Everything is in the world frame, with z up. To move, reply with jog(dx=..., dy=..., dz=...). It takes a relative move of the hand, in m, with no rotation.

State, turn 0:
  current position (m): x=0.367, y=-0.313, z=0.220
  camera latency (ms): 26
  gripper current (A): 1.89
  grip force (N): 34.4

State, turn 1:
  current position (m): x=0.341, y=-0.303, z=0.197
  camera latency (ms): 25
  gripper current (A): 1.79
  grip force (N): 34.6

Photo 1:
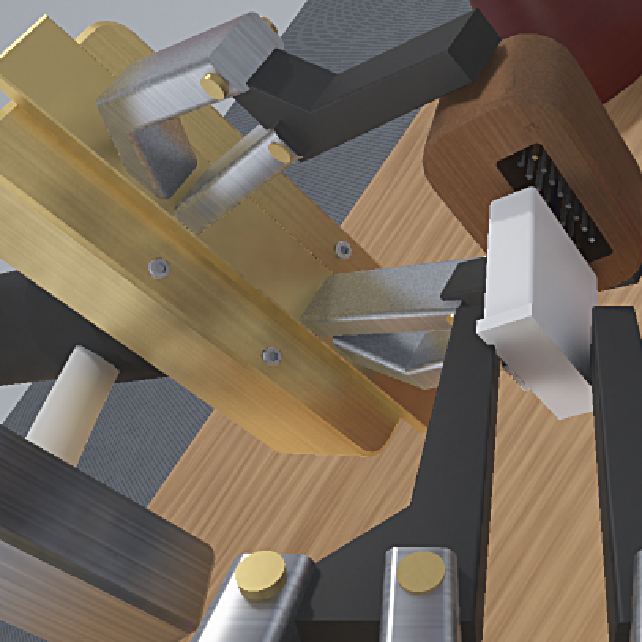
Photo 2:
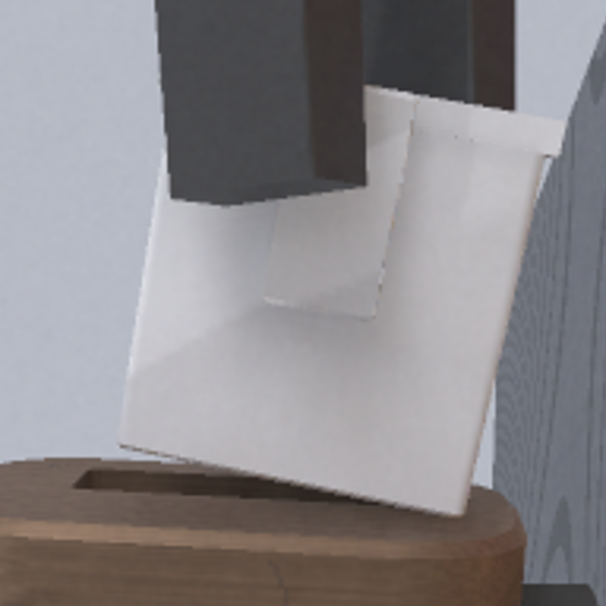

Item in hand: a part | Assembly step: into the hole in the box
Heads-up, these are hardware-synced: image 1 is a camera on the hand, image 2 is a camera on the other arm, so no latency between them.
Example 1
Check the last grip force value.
34.6 N

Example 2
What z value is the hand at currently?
0.197 m

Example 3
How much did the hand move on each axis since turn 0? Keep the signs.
x=-0.026, y=0.010, z=-0.023

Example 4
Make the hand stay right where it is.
jog(dx=0.000, dy=0.000, dz=0.000)
